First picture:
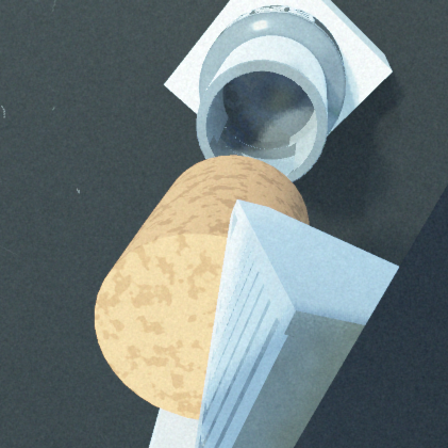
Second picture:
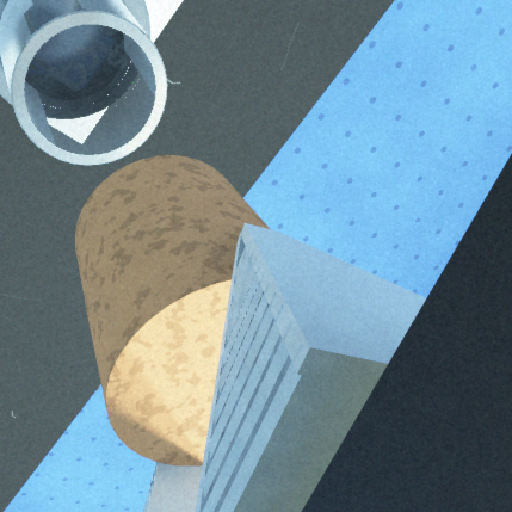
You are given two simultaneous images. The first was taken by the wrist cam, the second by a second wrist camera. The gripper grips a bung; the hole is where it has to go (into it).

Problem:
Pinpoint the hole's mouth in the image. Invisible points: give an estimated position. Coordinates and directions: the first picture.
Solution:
[260, 128]

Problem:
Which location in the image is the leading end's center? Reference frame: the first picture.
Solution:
[233, 226]

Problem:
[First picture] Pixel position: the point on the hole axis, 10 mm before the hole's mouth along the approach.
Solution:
[257, 139]

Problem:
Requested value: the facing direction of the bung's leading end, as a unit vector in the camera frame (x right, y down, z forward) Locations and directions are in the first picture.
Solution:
[0.17, -0.52, 0.84]

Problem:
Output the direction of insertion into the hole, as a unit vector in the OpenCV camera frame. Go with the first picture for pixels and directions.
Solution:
[0.17, -0.52, 0.84]

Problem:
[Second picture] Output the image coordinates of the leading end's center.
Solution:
[160, 234]

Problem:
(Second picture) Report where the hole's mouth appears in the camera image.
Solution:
[92, 93]

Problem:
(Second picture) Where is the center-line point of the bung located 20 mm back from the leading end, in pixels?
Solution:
[192, 300]

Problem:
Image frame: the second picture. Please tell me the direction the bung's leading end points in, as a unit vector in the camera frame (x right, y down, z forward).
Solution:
[-0.29, -0.61, 0.73]

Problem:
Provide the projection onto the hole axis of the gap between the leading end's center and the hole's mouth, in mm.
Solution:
67.8

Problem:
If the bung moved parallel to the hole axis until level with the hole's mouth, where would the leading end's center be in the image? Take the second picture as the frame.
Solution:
[92, 93]

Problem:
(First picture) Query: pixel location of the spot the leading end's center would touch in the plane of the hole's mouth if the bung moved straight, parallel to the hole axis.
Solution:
[260, 128]

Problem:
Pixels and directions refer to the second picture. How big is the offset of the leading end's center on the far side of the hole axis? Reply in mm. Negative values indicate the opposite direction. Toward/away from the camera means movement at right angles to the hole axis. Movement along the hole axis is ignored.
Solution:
+0.1

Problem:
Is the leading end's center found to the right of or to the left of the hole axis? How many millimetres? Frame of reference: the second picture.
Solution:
0.1 mm right
